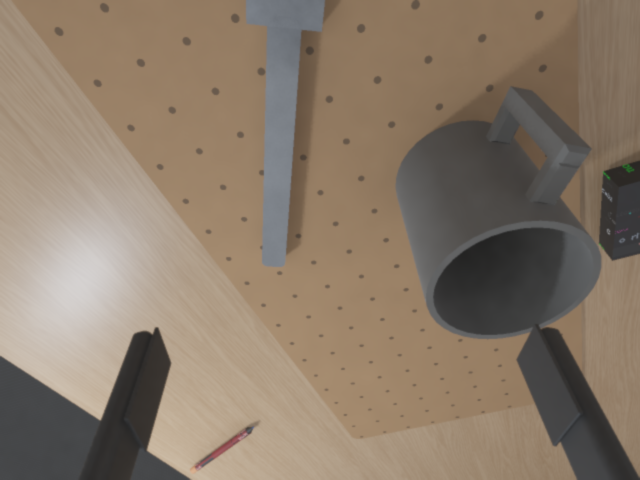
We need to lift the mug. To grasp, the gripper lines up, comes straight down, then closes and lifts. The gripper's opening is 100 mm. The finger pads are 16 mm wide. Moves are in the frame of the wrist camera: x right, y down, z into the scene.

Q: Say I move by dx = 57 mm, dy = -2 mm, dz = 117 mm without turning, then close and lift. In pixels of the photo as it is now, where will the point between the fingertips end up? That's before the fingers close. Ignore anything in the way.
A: (437, 288)

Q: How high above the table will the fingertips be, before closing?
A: 70 mm

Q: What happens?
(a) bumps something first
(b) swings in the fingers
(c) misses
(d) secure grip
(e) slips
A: a

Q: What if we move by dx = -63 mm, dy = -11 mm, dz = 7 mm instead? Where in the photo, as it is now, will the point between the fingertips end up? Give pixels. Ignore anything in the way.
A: (131, 301)

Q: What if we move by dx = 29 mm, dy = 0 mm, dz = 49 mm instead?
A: (414, 313)

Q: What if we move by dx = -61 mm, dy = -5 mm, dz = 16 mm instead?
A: (149, 315)

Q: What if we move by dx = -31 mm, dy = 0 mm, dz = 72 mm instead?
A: (267, 304)

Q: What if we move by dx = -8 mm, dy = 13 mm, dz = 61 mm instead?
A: (319, 339)
